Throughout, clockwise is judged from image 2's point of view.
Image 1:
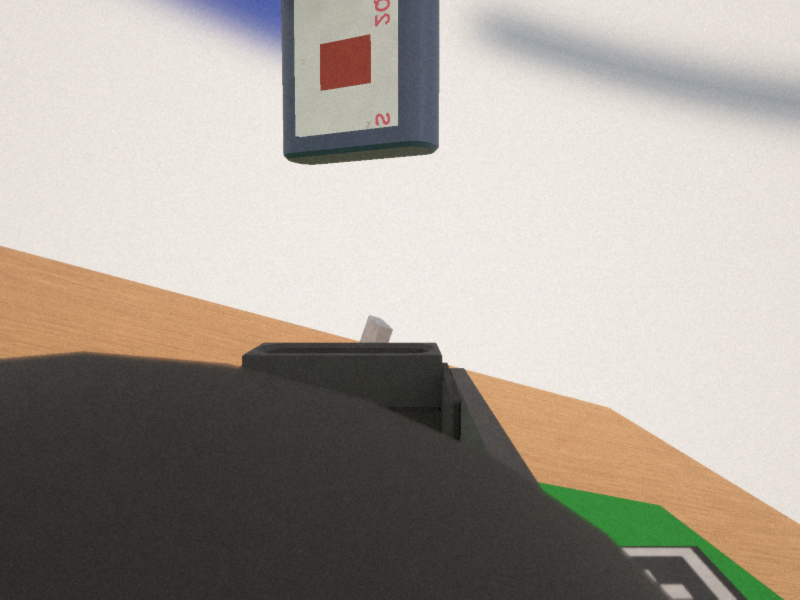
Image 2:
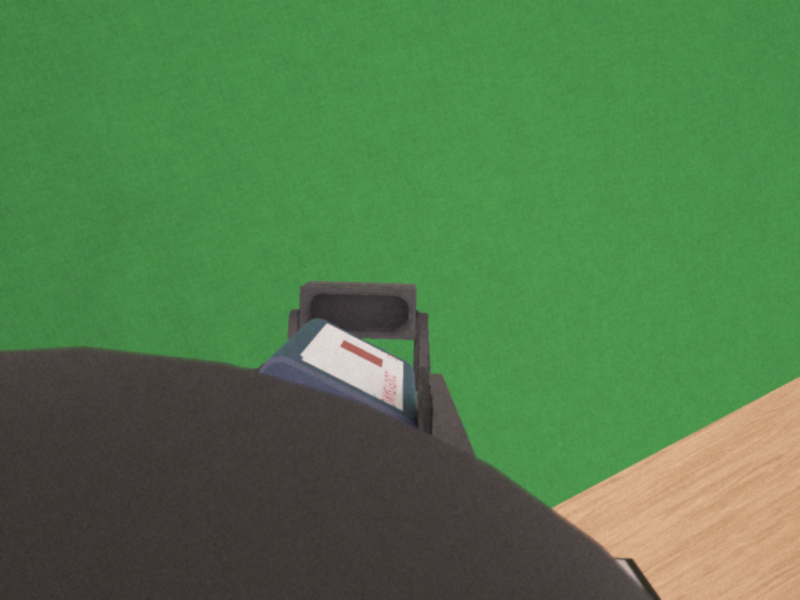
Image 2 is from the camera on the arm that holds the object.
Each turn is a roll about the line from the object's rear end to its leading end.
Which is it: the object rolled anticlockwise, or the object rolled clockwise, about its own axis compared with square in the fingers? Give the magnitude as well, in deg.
clockwise, 26 deg

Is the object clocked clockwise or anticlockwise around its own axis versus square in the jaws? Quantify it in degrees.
clockwise, 26 deg
